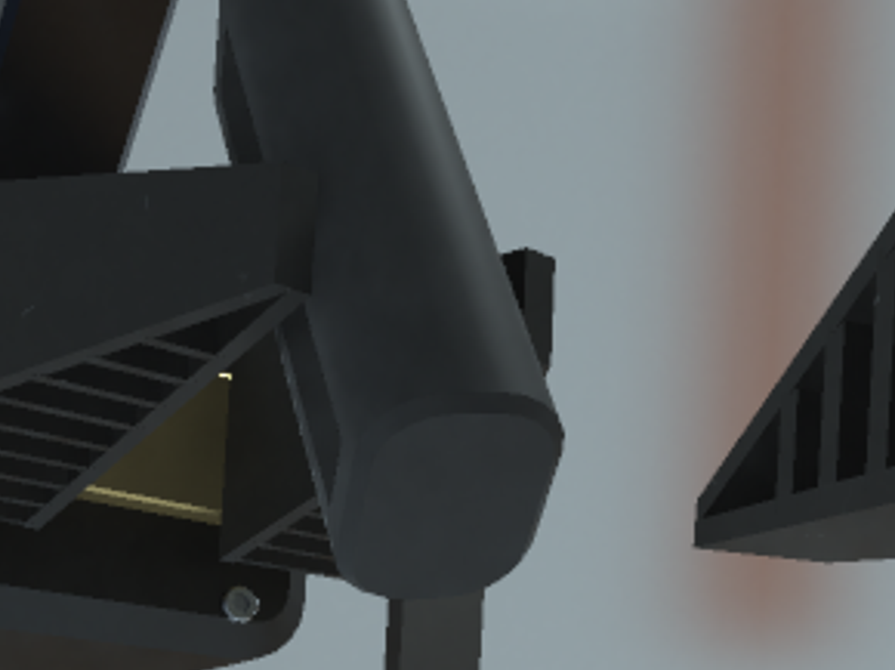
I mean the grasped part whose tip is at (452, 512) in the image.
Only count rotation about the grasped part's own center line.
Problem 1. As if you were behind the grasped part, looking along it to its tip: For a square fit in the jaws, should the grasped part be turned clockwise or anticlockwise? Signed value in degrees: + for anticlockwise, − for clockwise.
+19
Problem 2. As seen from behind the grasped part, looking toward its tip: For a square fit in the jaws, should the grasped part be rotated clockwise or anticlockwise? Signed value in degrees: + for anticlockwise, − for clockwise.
+19
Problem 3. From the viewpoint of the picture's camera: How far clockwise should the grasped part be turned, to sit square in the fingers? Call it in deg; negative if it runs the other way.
+19
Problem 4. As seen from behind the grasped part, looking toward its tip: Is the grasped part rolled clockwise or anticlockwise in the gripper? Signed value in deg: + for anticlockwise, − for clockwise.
-19
